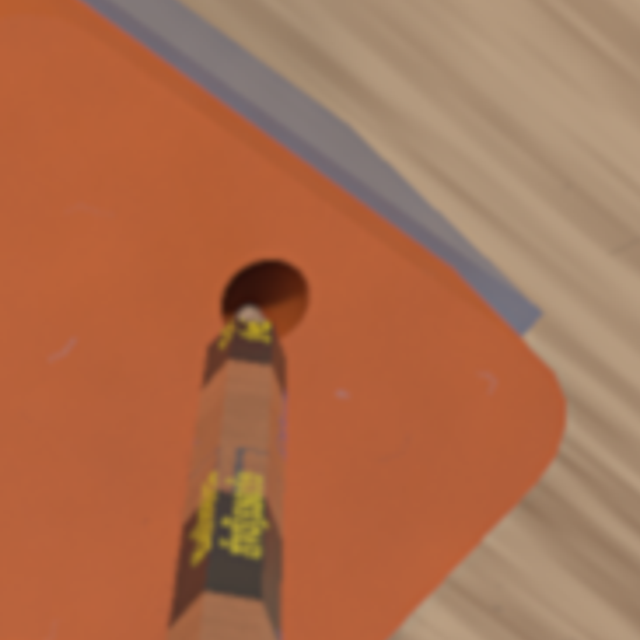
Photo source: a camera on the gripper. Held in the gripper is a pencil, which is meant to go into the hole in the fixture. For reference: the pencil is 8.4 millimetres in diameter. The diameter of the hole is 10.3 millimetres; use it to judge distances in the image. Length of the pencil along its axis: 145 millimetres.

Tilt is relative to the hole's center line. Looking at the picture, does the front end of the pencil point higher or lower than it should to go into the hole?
lower

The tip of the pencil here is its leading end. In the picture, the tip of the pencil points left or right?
right

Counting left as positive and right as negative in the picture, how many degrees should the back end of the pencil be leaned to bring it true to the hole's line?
-14°

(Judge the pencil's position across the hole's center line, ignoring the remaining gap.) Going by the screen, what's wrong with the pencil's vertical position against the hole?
It's low

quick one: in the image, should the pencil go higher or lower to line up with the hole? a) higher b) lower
a

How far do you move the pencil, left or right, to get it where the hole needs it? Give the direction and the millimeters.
1.6 mm right

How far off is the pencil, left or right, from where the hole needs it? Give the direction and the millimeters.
1.6 mm left
